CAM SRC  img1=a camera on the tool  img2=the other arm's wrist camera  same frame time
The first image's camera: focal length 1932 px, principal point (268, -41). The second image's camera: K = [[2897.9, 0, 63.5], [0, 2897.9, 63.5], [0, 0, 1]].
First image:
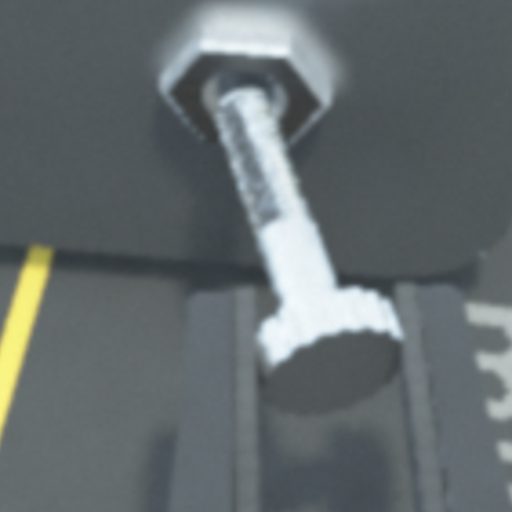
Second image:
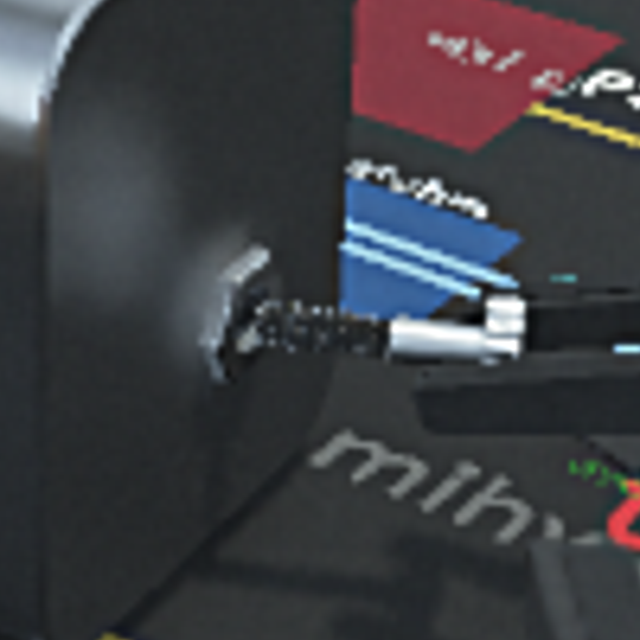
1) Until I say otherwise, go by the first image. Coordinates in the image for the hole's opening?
(244, 99)

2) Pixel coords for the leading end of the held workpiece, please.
(241, 107)

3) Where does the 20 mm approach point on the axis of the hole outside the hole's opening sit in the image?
(218, 285)

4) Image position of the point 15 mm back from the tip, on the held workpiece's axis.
(288, 241)

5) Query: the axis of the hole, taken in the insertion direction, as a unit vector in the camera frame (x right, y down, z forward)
[0.10, -0.70, 0.71]

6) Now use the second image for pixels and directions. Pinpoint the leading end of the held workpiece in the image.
(259, 322)

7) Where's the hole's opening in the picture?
(252, 319)

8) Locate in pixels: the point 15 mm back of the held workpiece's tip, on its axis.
(397, 339)

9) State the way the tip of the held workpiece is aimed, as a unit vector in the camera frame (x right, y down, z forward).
[-0.98, -0.11, 0.19]

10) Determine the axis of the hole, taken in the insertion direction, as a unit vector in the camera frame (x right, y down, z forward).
[-0.83, -0.25, 0.49]

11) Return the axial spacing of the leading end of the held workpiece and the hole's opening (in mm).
1.0 mm

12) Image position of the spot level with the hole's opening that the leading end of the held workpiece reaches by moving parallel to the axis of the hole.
(251, 319)

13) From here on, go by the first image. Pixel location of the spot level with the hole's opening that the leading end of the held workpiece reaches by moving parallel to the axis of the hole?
(242, 99)

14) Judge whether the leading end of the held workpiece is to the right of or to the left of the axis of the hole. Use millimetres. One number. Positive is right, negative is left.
-0.2

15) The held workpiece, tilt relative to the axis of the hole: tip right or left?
left

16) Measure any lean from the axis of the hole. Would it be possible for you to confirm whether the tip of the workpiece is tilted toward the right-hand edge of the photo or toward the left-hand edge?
It is tilted toward the left-hand edge.

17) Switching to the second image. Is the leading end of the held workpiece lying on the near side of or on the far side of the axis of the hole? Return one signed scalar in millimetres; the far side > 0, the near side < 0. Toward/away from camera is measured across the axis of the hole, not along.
-0.1
